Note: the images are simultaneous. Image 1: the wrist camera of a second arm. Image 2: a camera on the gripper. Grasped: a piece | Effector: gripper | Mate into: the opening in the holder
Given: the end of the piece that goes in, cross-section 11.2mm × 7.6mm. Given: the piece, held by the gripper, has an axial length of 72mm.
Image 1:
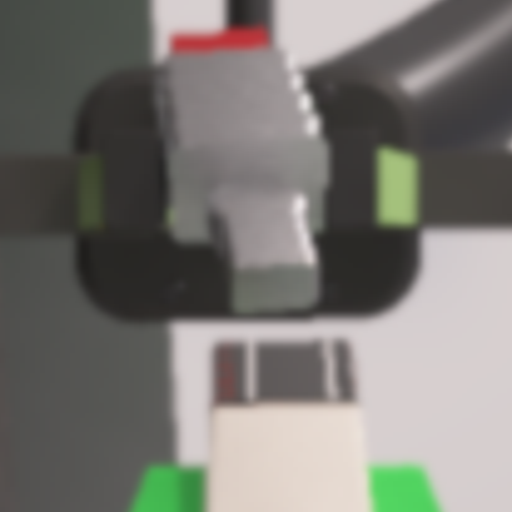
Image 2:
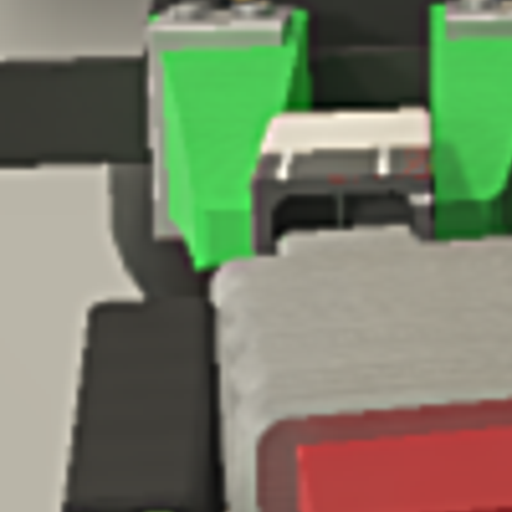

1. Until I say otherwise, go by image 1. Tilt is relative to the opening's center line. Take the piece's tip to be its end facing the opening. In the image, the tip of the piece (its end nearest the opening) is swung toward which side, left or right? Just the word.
right

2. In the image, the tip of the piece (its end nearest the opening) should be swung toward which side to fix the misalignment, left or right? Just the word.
left

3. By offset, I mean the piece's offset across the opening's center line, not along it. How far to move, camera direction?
1.5 mm away from the camera.

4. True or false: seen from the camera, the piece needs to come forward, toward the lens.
False

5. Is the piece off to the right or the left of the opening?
It's off to the left.

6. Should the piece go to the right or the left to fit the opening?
It should go to the right.
